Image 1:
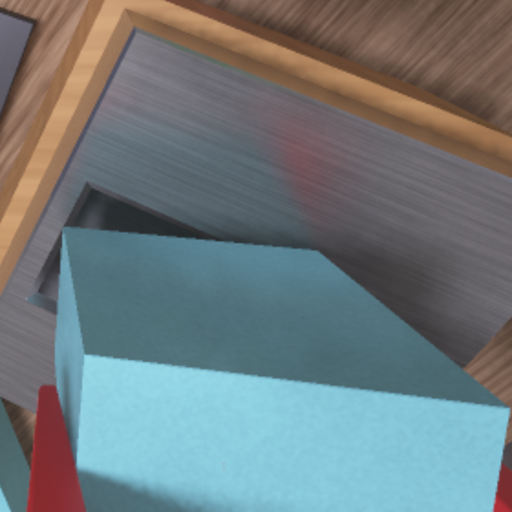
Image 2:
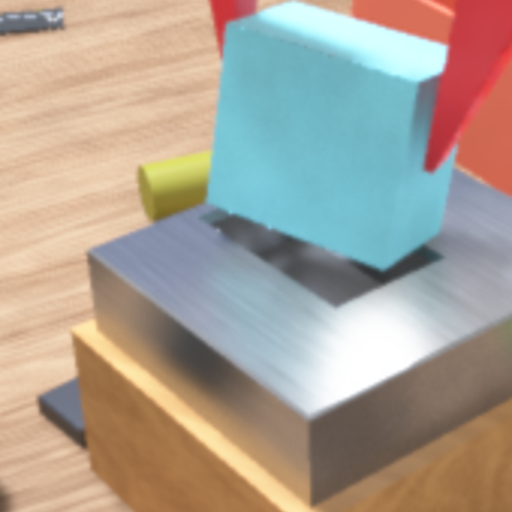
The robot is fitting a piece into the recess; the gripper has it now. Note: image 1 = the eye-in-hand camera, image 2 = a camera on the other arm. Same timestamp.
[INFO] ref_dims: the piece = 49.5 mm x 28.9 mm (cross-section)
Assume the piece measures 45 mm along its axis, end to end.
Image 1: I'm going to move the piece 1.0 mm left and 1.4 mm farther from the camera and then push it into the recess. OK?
Not yet. Tilt the piece's tail end 7° left and 8° farther from the camera, pivoting on its leading end. Twist it 20° clockwise, as seen from its tail end. Then make that move, and slide it straight in.
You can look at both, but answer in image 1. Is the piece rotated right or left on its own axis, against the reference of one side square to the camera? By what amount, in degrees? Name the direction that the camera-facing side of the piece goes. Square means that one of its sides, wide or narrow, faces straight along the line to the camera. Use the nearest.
right, 31°
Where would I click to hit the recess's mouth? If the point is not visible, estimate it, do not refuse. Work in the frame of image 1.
(172, 297)
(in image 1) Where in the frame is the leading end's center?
(179, 304)
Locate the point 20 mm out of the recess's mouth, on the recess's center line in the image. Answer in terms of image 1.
(190, 367)
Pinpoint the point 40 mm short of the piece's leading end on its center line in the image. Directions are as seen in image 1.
(259, 455)
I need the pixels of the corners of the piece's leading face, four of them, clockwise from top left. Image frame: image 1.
(63, 226), (316, 250), (300, 385), (54, 353)
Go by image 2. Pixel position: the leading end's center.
(322, 218)
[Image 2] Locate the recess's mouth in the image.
(317, 236)
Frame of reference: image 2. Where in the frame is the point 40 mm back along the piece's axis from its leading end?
(347, 59)
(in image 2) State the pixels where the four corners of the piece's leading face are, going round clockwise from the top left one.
(206, 203), (269, 172), (439, 233), (383, 270)
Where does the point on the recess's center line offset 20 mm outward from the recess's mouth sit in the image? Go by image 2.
(316, 163)
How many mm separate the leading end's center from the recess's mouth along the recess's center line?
4.4 mm
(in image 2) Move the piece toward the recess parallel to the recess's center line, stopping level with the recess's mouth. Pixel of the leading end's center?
(323, 234)
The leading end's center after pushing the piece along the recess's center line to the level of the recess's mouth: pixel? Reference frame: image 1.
(176, 291)
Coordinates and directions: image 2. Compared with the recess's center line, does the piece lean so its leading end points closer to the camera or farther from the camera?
closer
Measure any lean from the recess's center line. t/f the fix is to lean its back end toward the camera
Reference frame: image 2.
true
